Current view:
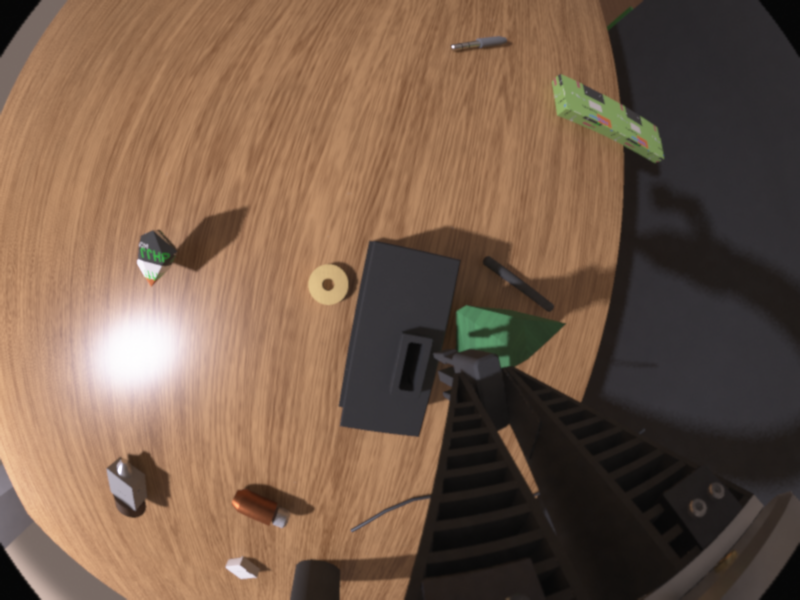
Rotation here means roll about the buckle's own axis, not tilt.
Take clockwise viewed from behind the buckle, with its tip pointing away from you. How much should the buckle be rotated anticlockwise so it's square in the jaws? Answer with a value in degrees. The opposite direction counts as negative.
-11

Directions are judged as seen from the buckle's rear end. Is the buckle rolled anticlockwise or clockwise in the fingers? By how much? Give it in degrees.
Anticlockwise, 11°

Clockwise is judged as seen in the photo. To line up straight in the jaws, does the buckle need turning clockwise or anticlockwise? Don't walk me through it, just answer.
Clockwise
